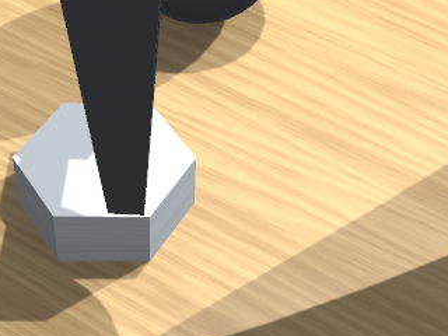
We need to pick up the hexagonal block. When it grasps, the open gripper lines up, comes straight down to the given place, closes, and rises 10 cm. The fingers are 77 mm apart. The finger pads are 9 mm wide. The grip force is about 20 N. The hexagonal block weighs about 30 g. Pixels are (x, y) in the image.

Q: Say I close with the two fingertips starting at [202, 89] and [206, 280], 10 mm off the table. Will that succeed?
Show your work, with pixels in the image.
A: Way in: clear.
The fingers overlap it by 9 mm from their tips.
They only catch its edge, so the first finger pushes it aside.
Answer: No.
